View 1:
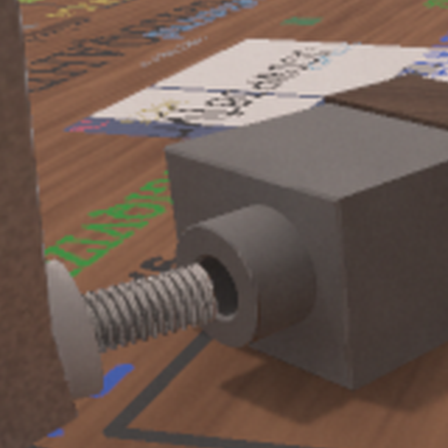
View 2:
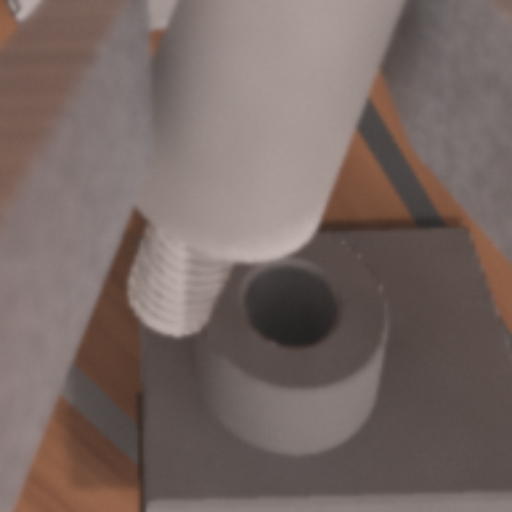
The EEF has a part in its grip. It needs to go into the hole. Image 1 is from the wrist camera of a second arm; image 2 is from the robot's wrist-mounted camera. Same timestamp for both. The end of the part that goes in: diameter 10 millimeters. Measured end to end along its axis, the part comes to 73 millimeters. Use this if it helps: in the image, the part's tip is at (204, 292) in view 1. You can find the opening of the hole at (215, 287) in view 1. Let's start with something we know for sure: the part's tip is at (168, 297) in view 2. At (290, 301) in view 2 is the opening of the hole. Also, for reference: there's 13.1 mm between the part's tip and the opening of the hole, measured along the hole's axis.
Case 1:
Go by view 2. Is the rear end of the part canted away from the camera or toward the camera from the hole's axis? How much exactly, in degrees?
away, 3.5°

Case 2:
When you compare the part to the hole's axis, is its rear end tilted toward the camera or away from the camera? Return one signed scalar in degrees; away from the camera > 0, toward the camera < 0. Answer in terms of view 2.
3.5

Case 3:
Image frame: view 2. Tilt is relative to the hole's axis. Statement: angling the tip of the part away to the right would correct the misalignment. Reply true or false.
true

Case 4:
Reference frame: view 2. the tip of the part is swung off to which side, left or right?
left

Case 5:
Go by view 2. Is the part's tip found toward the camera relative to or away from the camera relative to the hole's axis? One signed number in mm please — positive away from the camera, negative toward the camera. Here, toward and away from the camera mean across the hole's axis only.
-10

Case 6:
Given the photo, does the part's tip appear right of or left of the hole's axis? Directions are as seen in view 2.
left
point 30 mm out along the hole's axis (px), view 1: (64, 346)
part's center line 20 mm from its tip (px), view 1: (79, 327)
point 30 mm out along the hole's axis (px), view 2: (305, 132)
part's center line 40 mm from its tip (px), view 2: (280, 23)
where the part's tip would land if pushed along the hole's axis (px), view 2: (170, 364)
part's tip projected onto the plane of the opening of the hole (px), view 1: (267, 268)

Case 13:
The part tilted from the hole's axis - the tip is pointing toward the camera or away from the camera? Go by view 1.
toward

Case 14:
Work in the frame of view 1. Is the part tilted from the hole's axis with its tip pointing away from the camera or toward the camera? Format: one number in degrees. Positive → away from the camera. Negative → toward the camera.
-14.2

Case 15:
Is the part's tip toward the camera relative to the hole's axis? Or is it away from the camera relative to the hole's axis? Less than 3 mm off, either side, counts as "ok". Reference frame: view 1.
toward

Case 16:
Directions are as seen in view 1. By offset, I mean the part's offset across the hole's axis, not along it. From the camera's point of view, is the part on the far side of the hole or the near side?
The near side

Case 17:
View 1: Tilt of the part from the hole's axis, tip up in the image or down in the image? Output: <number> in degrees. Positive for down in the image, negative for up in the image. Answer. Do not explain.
5.8

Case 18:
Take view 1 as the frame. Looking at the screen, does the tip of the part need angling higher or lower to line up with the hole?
Higher
